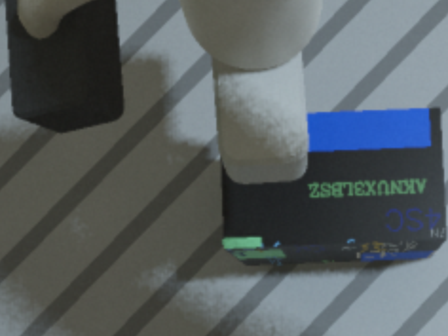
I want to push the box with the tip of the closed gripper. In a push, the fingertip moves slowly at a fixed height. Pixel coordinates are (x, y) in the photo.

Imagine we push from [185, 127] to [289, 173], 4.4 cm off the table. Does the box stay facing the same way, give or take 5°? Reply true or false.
true
